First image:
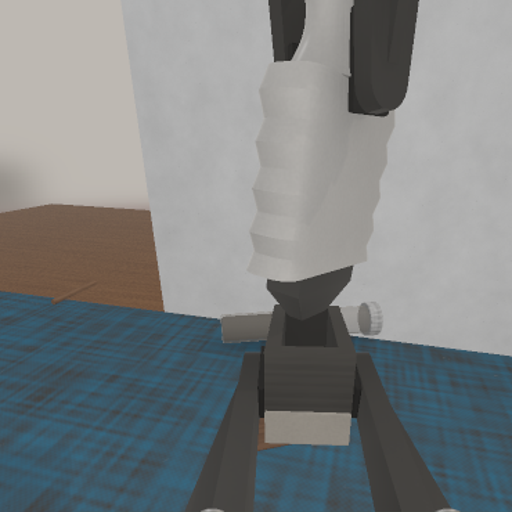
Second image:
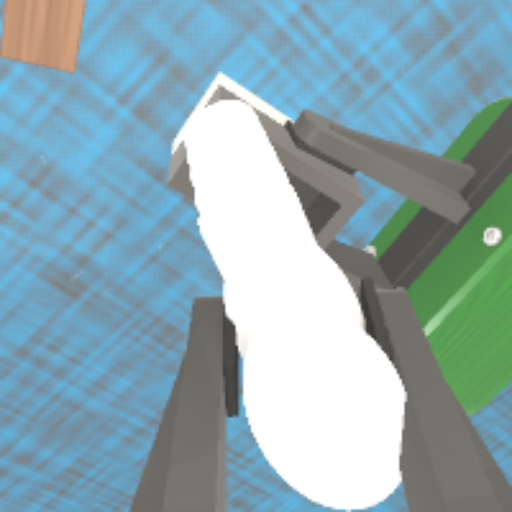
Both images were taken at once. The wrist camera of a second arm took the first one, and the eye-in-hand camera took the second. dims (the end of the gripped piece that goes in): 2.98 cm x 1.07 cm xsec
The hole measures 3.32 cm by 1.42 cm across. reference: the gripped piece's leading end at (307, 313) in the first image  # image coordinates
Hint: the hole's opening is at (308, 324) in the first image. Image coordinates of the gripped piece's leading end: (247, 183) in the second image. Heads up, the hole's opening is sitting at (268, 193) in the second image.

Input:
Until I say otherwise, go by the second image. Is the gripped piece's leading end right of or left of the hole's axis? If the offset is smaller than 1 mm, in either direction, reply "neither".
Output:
left
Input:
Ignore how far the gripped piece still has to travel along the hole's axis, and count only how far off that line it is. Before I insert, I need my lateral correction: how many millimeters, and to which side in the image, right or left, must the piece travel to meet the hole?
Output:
4.6 mm, right
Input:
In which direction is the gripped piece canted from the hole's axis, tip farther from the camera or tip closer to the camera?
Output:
farther
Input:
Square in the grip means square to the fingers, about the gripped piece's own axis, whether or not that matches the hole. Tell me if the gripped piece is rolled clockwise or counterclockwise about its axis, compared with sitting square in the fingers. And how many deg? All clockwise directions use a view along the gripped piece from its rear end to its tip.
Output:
counterclockwise, 20°
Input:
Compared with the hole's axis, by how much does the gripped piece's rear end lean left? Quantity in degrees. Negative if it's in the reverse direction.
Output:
-6
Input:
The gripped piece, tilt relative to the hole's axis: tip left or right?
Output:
left
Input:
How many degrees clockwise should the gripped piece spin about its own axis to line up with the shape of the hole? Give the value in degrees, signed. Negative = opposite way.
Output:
-34
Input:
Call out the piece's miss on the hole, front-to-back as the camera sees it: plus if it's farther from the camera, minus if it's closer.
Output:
-3.8 mm
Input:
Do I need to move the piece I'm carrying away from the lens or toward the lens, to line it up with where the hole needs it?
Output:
I need to move it away from the lens.
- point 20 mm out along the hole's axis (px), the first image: (310, 255)
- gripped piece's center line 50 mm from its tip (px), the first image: (334, 127)
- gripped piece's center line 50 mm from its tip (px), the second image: (289, 300)
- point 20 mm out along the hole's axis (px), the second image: (274, 236)
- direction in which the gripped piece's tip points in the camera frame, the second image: [-0.17, -0.48, 0.86]
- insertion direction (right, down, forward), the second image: [-0.06, -0.53, 0.85]
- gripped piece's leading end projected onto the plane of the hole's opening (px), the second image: (246, 180)
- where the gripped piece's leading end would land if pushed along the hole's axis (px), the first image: (307, 318)
